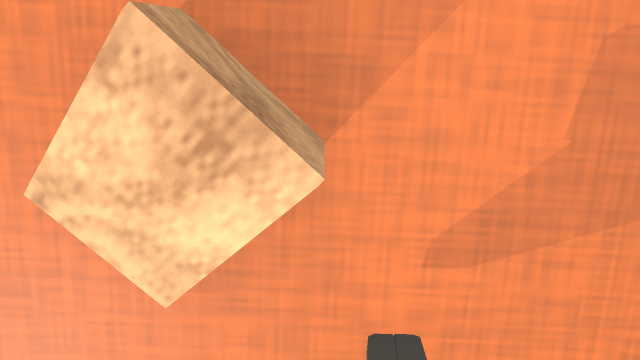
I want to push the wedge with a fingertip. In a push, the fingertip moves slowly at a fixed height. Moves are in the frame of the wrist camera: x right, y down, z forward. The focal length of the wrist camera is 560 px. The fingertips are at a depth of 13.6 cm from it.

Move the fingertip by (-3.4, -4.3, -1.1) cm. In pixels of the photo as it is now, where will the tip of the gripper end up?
(248, 162)

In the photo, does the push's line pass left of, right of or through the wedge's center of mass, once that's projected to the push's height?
Right of it

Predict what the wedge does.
It slides, and turns counterclockwise by about 15° (seen from above).
